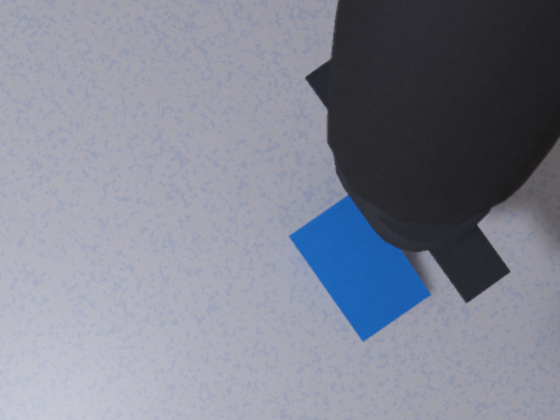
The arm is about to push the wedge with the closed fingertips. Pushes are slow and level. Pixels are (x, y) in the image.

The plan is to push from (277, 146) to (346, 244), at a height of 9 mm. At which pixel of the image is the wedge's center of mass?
(351, 252)

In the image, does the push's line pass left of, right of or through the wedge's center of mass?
Through it

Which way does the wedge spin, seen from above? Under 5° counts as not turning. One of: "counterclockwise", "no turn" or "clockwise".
no turn
